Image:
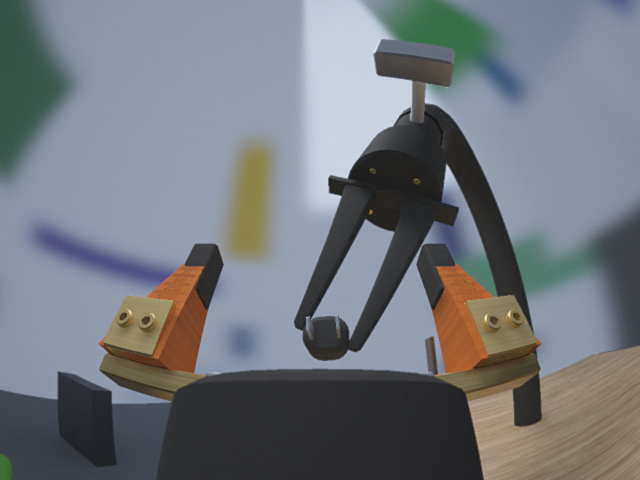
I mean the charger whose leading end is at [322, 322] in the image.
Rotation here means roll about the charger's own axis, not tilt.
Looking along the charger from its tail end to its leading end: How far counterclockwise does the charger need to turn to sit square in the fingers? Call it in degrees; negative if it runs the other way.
27.1

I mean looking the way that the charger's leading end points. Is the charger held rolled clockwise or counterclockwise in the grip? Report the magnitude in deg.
clockwise, 27.1 deg

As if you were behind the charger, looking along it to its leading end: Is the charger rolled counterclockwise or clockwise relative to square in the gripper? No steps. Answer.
clockwise

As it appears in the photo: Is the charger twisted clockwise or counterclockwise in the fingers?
counterclockwise
